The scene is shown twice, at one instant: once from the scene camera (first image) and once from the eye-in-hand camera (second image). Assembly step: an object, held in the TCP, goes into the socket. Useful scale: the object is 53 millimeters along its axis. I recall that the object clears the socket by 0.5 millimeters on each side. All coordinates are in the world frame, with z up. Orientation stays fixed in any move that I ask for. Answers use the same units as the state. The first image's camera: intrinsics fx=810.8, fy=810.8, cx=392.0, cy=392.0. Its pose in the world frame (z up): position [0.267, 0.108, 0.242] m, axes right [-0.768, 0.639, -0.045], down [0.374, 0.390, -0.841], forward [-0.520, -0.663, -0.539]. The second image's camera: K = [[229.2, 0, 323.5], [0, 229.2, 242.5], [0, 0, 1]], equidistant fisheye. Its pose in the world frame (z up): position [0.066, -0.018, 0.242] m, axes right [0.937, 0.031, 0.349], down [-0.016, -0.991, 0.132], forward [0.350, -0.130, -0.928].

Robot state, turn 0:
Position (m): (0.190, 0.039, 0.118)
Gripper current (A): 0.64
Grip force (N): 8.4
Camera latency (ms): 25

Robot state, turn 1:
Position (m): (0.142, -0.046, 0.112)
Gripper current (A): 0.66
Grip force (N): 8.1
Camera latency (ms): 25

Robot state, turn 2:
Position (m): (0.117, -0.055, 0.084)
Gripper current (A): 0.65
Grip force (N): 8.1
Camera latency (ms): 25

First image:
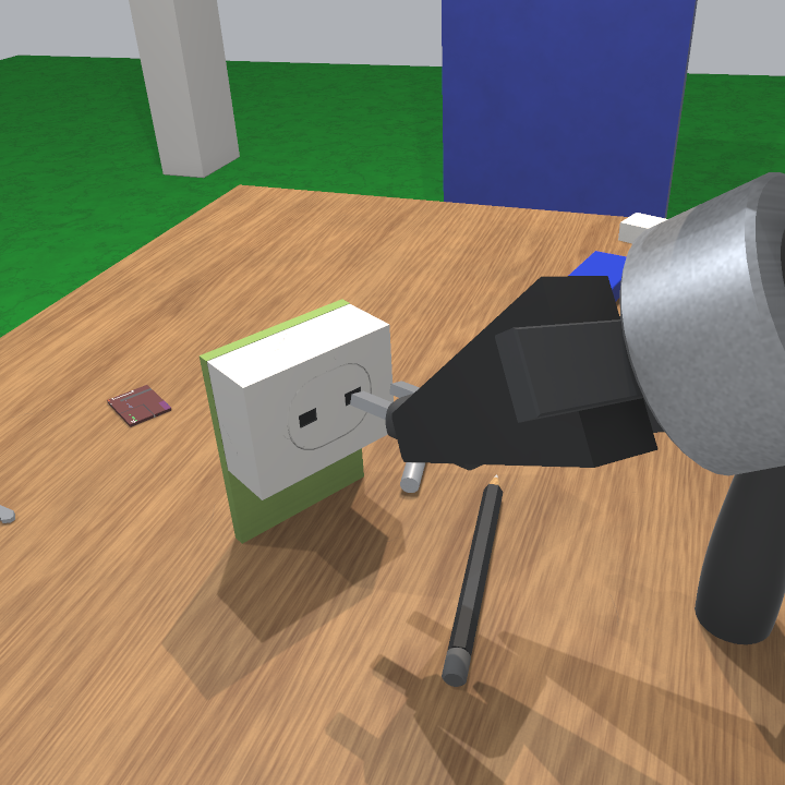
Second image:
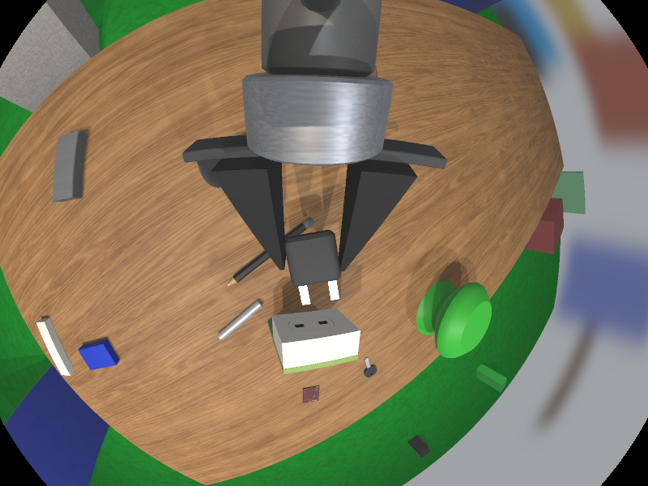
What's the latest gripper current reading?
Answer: 0.65 A
